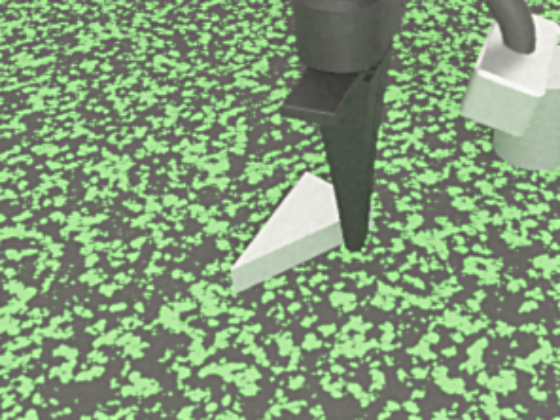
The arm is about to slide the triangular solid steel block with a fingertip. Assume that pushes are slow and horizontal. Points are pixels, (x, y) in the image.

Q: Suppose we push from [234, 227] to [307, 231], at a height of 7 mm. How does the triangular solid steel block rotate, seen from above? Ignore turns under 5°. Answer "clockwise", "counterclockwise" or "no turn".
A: counterclockwise
